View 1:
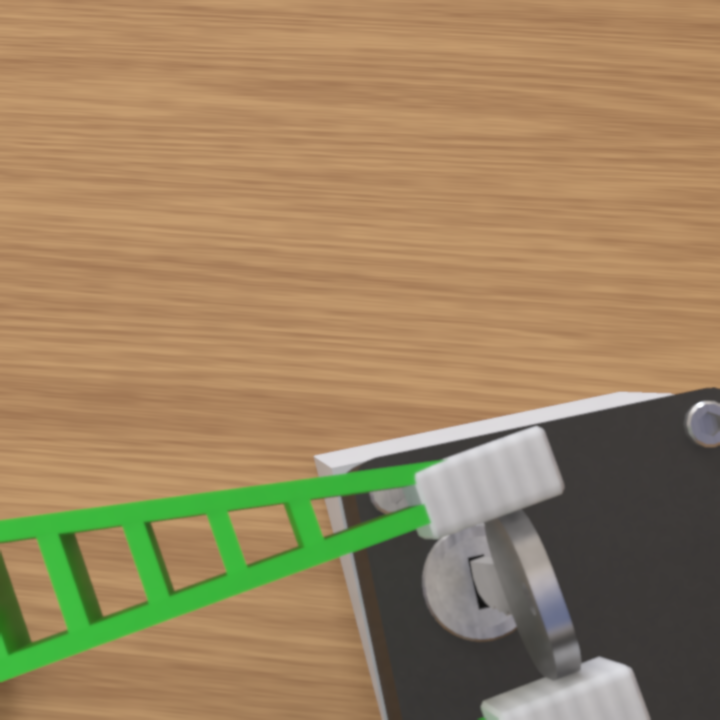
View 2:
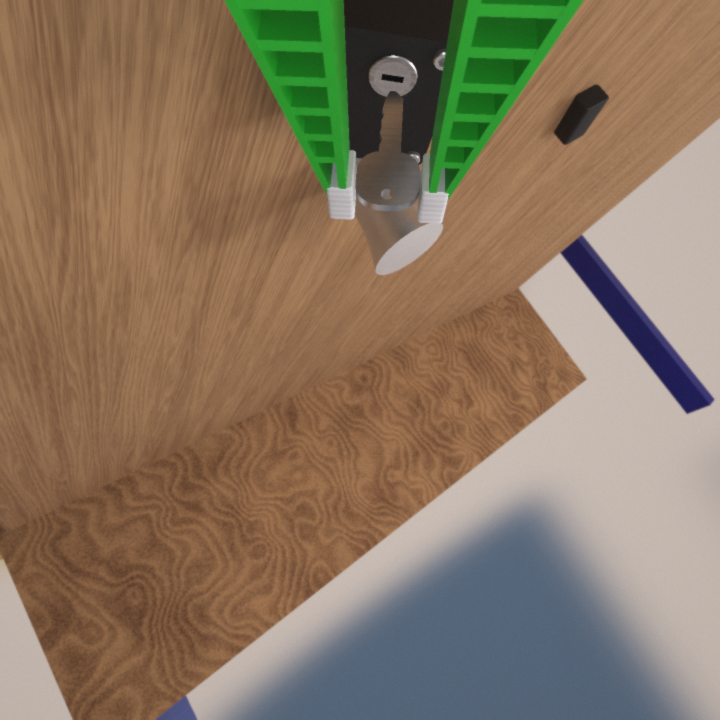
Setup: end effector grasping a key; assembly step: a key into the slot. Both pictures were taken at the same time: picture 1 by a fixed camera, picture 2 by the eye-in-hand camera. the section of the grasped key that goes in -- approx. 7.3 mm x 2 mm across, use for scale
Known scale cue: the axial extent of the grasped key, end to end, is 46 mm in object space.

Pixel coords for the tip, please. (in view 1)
[482, 583]
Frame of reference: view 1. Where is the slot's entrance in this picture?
[481, 581]
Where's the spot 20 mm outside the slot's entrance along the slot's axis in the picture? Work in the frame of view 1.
[505, 586]
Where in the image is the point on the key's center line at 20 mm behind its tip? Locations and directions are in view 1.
[507, 588]
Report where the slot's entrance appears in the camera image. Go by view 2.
[392, 78]
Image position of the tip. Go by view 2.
[392, 93]
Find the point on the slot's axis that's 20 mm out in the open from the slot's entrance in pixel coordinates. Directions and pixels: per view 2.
[389, 123]
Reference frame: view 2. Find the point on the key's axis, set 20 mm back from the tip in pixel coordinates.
[390, 140]
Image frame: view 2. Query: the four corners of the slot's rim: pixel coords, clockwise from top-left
[382, 73], [404, 77], [402, 83], [381, 79]
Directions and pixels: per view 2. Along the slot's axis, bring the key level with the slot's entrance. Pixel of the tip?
[393, 76]
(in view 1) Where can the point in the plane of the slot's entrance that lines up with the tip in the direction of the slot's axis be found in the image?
[474, 581]
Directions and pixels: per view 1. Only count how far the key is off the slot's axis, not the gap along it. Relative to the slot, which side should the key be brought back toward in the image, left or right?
Right
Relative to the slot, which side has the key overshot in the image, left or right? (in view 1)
Left
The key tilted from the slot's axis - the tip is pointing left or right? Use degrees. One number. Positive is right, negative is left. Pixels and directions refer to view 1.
0.0
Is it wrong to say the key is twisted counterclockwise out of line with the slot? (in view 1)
No
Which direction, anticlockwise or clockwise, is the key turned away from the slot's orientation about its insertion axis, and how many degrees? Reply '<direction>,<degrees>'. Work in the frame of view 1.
anticlockwise,7.8
